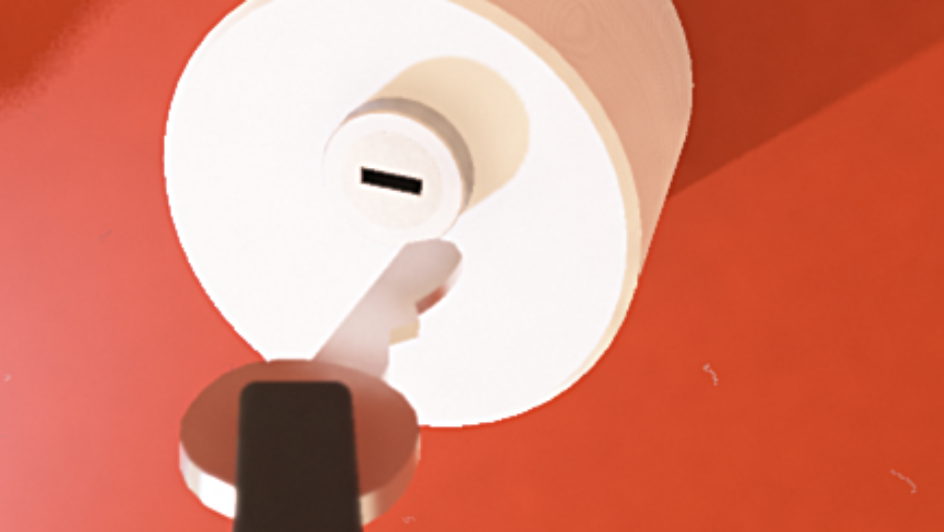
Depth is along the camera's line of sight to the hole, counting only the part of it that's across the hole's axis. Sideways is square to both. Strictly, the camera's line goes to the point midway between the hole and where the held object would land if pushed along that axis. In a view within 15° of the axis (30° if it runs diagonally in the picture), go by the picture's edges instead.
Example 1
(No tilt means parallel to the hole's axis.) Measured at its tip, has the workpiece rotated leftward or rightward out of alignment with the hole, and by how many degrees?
Rightward, 3°

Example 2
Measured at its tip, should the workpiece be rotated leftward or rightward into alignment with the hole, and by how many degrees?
Leftward, 3°

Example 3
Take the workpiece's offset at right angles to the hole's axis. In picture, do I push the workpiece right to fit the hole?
No
